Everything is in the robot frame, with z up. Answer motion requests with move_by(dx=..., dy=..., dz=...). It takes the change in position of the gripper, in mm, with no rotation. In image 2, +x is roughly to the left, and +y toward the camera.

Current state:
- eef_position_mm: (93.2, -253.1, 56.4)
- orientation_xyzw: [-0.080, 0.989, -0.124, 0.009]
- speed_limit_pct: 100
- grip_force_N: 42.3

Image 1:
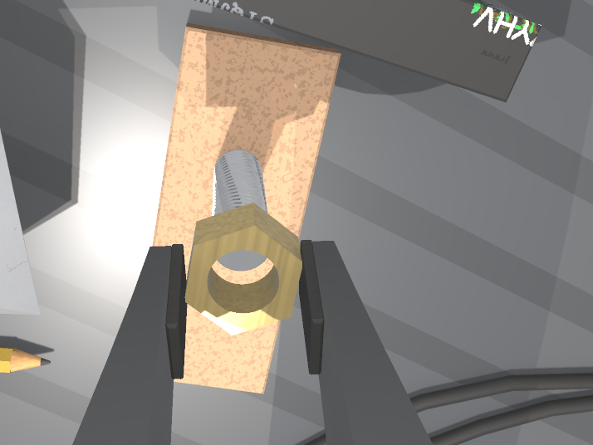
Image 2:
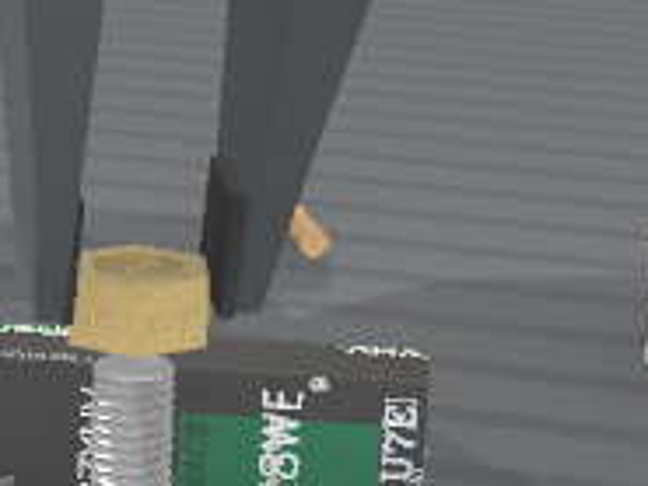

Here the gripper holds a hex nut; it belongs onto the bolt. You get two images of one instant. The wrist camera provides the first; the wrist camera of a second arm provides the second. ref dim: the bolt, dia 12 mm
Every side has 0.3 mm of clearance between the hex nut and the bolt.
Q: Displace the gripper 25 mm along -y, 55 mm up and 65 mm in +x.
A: move_by(dx=65.0, dy=-25.0, dz=55.0)
